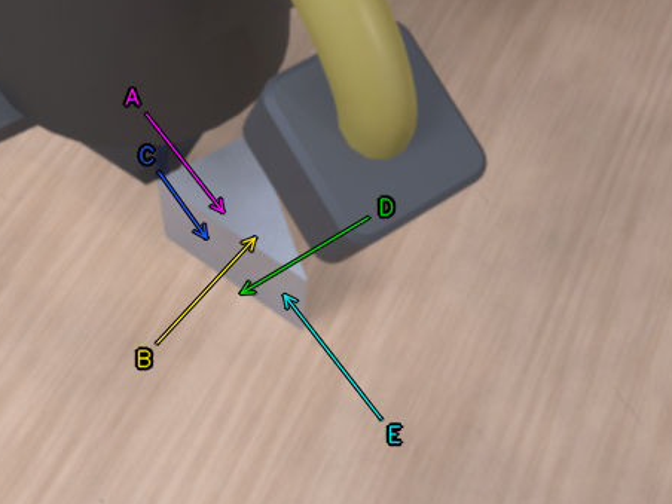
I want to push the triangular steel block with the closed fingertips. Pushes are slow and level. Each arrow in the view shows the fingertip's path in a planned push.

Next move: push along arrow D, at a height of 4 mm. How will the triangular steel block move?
It slides, and turns clockwise by about 60° (seen from above).

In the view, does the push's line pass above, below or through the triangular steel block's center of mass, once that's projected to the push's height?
Below it

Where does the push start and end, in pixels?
From (368, 217) to (241, 293)
